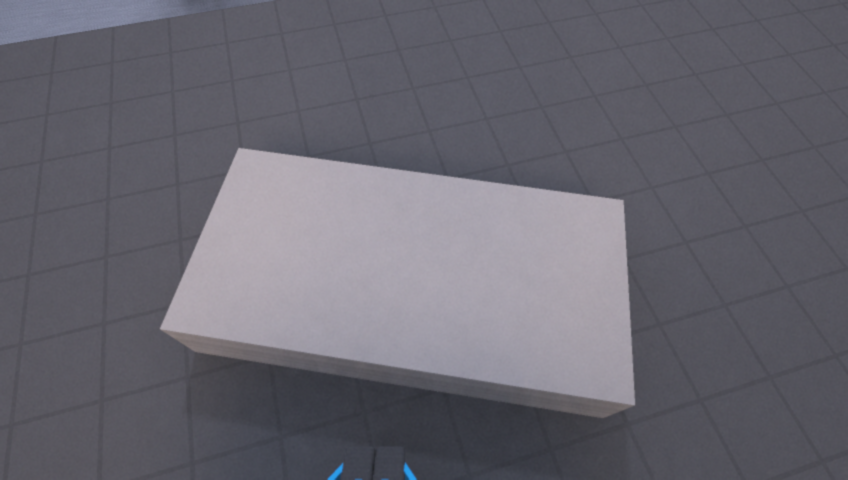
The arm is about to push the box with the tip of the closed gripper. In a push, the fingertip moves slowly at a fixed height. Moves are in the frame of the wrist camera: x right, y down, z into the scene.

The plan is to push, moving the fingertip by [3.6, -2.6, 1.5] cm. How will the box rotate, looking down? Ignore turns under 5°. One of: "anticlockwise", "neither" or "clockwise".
anticlockwise
